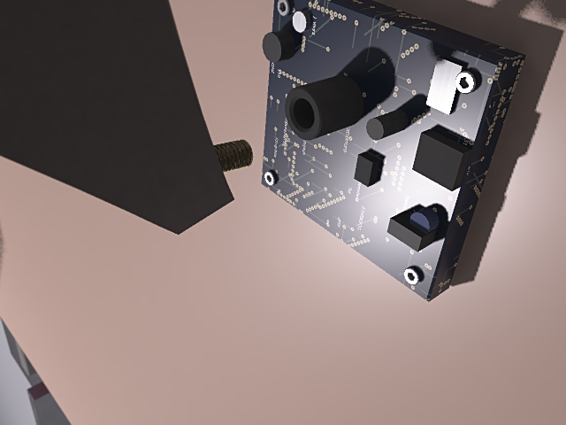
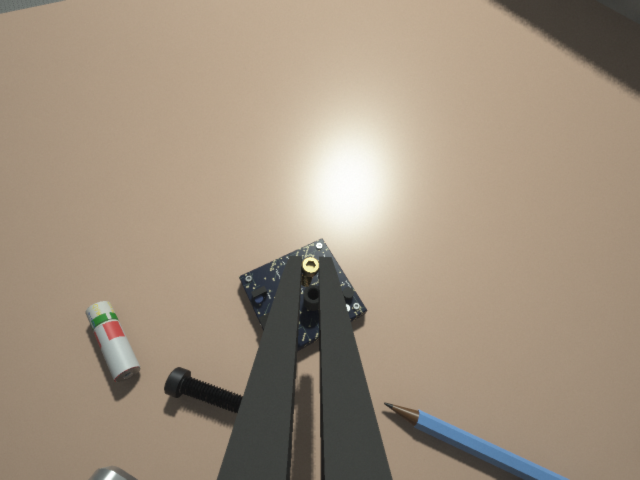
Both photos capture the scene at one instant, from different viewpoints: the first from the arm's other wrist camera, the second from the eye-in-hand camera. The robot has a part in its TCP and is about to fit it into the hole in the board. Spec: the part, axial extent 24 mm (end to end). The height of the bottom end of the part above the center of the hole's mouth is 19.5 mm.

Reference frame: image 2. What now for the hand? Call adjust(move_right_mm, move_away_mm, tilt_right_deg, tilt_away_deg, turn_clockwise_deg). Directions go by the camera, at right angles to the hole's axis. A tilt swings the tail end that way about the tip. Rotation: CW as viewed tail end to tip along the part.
adjust(4.7, 0.1, -6, 0, 0)
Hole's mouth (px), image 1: [301, 114]
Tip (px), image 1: [245, 153]
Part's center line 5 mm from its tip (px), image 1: [225, 157]
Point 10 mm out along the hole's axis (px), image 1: [268, 124]
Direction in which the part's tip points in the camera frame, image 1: [0.80, -0.23, 0.55]
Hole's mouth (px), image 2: [313, 294]
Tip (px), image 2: [305, 282]
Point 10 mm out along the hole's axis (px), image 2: [313, 288]
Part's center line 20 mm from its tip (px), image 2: [309, 267]
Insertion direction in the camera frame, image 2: [-0.04, 0.49, 0.87]
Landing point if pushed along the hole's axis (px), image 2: [305, 294]
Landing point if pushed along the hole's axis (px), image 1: [313, 130]
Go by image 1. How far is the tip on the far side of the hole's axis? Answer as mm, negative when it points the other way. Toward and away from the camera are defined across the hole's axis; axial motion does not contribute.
-2.2
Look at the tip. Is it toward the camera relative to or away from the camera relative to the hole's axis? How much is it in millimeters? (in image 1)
Toward, 2.2 mm
